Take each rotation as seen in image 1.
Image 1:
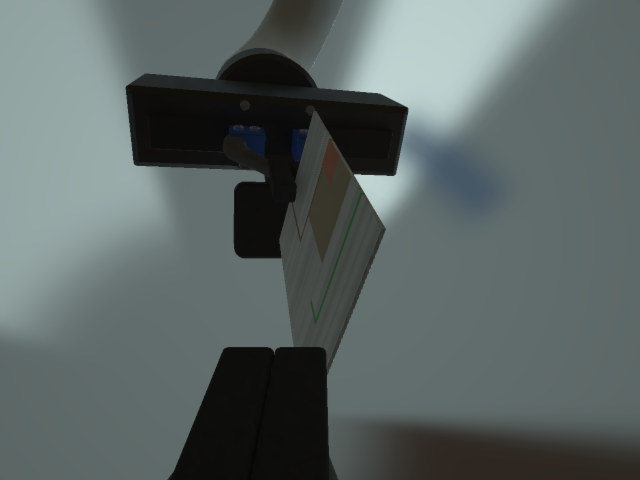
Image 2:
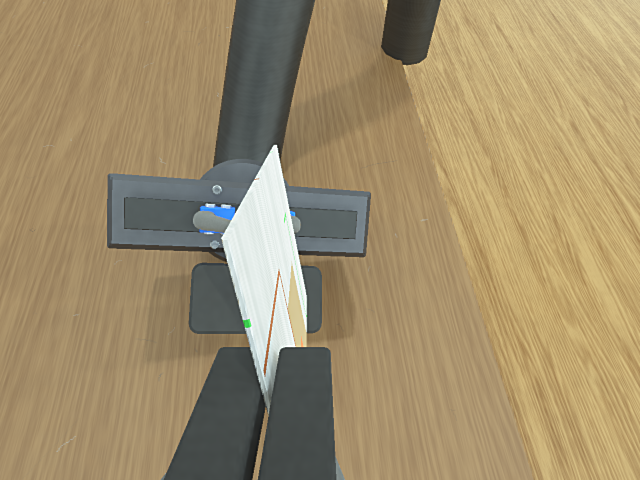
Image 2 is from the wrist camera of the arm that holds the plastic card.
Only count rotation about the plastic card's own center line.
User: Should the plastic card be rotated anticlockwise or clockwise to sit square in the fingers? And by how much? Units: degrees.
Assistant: 9° anticlockwise
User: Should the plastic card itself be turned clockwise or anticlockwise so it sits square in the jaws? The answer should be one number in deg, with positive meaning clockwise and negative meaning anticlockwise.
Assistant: -9
